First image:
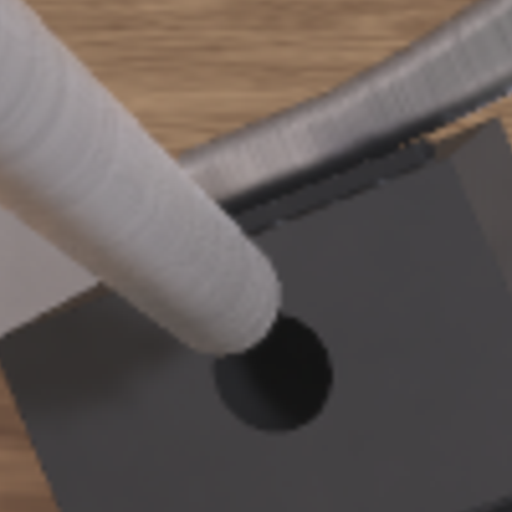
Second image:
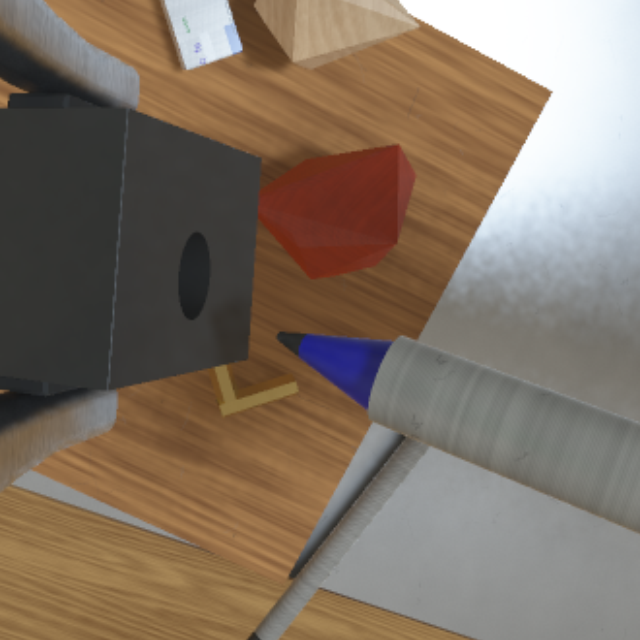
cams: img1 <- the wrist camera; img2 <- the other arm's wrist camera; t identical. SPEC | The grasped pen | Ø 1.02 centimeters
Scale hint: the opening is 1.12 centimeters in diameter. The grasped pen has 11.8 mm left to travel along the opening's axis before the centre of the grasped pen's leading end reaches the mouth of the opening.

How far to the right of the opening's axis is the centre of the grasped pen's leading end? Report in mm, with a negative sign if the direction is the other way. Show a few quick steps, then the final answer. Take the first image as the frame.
Leading end at (245, 317), opening at (272, 372)
Gap along the axis ≈ 11.8 mm
Pushed straight in, it lands at (264, 302)
Its miss has a component of 6.8 px left
Scale that way ≈ 10.68 px/mm
Offset = 6.8 / 10.68 = 0.6 mm
Answer: -0.6

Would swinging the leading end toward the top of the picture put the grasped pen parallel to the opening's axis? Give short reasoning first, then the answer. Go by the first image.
Leading end at (245, 317)
50 mm back along its center line: (132, 217)
If it were straight, that would be at (140, 403)
The difference has a component of 183.0 px toward the top of the picture
At about 13.91 px/mm, that's 183.0 / 13.91 = 13.2 mm
Its rear end leans asin(13.2 / 50) = 15° that way, so its leading end points toward the bottom of the picture
Answer: Yes

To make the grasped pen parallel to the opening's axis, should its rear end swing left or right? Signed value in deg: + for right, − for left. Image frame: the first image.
1

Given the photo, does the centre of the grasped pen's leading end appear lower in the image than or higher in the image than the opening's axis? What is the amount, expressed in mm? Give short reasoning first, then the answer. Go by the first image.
Leading end at (245, 317), opening at (272, 372)
Gap along the axis ≈ 11.8 mm
Pushed straight in, it lands at (264, 302)
Its miss has a component of 69.8 px toward the top of the picture
Scale that way ≈ 10.76 px/mm
Offset = 69.8 / 10.76 = 6.5 mm
Answer: Higher, 6.5 mm
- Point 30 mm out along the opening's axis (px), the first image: (221, 424)
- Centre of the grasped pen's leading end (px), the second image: (278, 335)
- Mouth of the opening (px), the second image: (194, 275)
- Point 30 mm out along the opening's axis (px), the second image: (444, 296)
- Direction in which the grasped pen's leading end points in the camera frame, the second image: [-0.80, -0.29, 0.52]
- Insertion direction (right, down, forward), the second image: [-0.89, -0.05, 0.45]
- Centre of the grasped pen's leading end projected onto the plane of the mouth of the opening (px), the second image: (185, 325)
